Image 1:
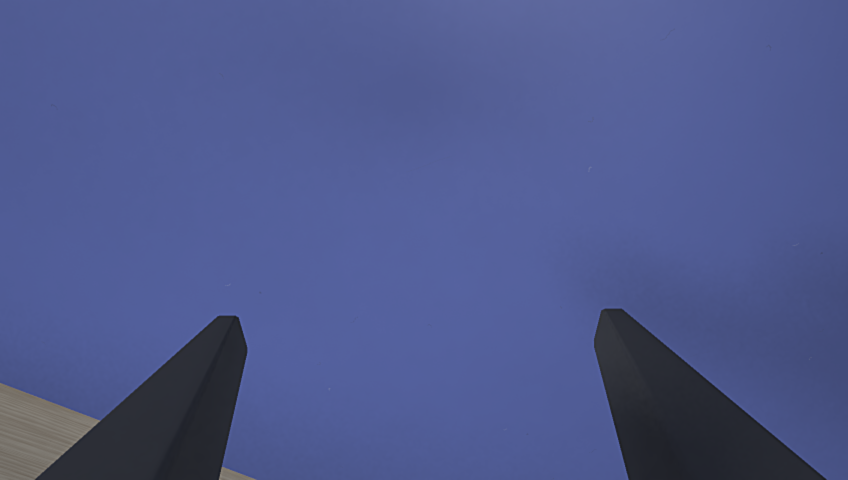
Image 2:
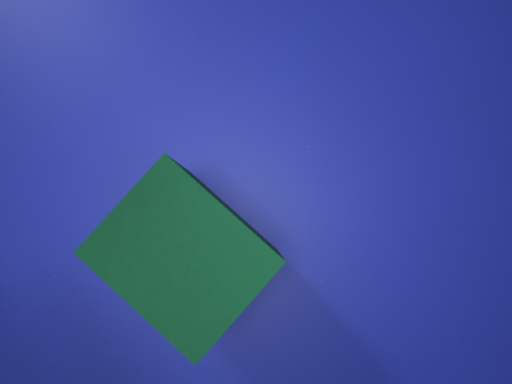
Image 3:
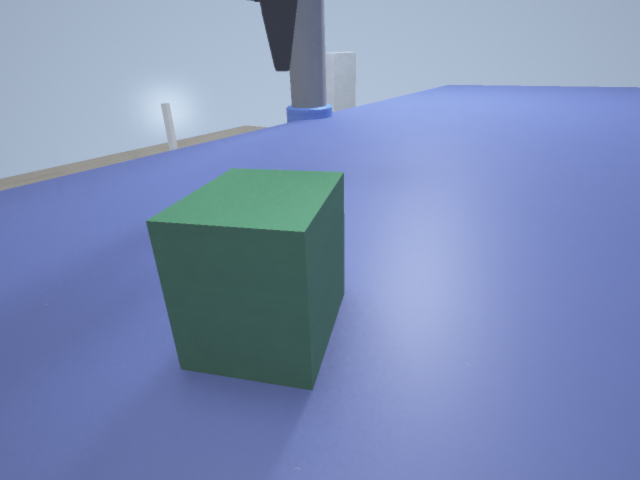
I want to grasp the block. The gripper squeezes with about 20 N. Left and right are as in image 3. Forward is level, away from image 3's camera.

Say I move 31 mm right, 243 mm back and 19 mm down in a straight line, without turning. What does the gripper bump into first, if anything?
Nothing
